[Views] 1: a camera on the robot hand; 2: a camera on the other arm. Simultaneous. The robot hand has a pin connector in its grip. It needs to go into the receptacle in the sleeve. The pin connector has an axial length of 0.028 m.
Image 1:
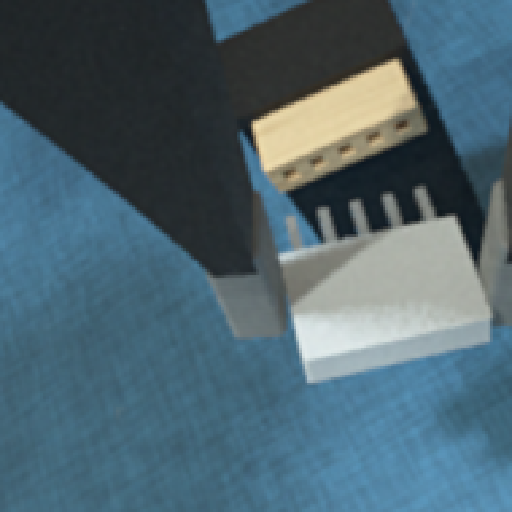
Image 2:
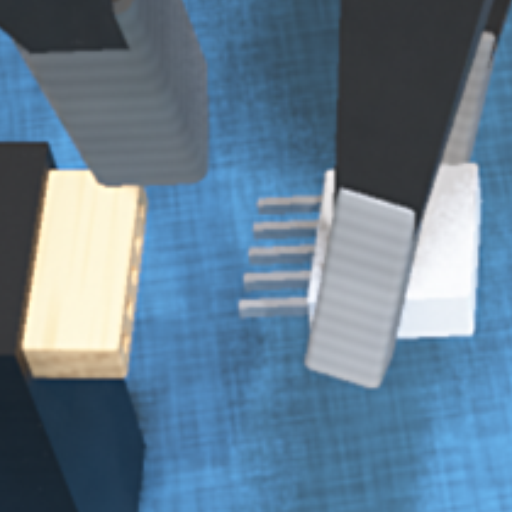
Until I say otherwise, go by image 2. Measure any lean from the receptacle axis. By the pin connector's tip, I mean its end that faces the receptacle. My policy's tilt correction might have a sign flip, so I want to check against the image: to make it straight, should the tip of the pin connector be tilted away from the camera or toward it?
The tip should be tilted toward the camera.

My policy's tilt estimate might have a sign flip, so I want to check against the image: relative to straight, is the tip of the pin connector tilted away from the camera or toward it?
The tip is tilted away from the camera.

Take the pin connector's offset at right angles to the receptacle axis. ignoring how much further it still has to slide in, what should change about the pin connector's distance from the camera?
make it farther

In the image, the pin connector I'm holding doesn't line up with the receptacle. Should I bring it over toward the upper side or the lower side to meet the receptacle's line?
lower

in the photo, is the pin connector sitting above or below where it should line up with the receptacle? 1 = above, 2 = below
1

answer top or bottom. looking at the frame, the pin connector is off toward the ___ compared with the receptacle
top

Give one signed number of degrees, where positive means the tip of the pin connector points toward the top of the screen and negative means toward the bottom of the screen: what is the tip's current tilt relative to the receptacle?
-3
